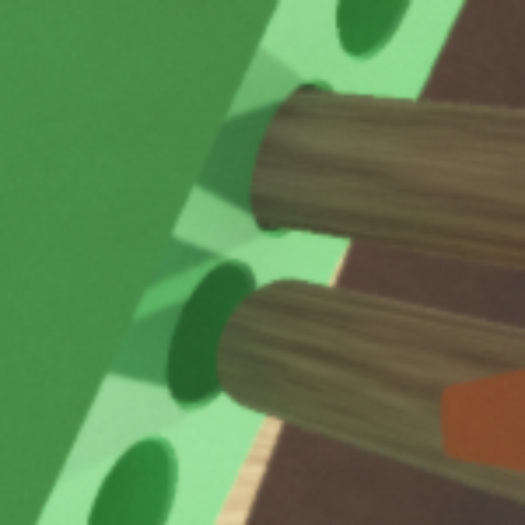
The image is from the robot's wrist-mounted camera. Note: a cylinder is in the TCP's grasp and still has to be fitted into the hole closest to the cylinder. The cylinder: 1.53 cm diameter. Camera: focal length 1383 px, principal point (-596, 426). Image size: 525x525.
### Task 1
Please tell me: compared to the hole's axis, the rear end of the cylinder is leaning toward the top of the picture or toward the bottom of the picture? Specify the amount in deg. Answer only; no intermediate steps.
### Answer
Down, 2 degrees
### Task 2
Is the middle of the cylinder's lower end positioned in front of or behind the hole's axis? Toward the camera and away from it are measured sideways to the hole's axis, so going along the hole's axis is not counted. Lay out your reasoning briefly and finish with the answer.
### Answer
Tip at (274, 345), hole at (213, 336)
Gap along the axis ≈ 4.4 mm
Pushed straight in, it lands at (235, 335)
Its miss has a component of 20.4 px away from the viewer
Scale that way ≈ 4.24 px/mm
Offset = 20.4 / 4.24 = 4.8 mm
So: Behind
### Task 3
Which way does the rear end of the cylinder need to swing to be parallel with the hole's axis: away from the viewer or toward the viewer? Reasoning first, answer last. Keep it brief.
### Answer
If it were straight, the cylinder would be seen about 66° from end-on
It's seen about 48° from end-on
Its rear end leans 66 - 48 = 18° toward the viewer, so its tip points away from the viewer
So: Away
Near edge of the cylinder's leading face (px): (222, 331)
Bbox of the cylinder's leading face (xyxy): [216, 278, 331, 410]
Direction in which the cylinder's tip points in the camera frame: [-0.24, -0.29, 0.93]
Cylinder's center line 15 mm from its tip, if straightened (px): (423, 380)
